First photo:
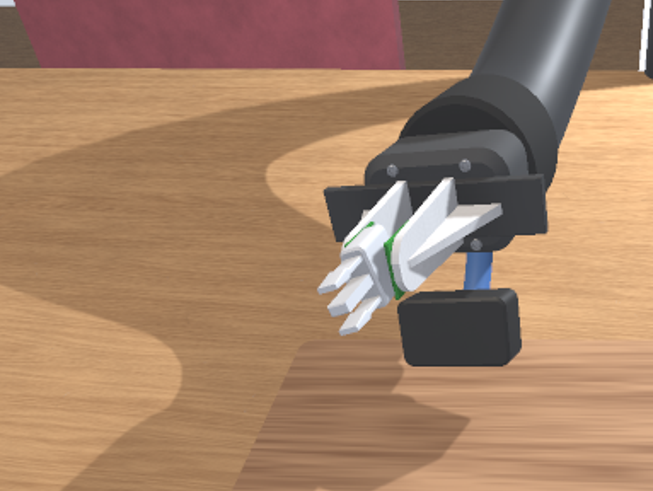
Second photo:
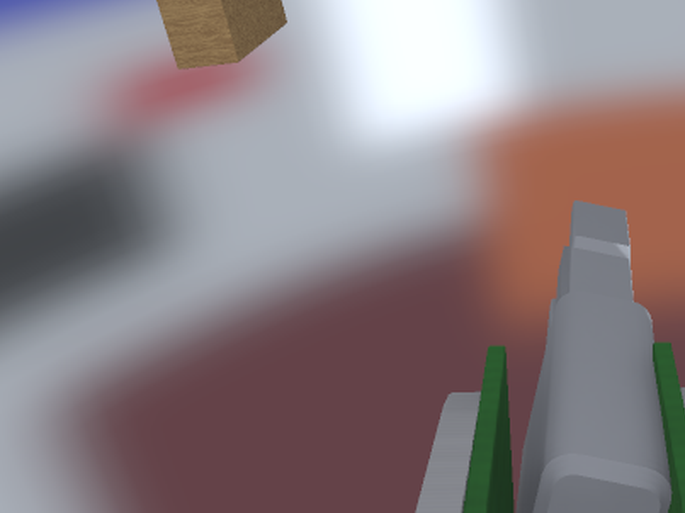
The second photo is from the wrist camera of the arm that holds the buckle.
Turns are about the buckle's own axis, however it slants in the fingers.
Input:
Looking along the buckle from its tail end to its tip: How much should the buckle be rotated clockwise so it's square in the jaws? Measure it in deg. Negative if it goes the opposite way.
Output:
-13
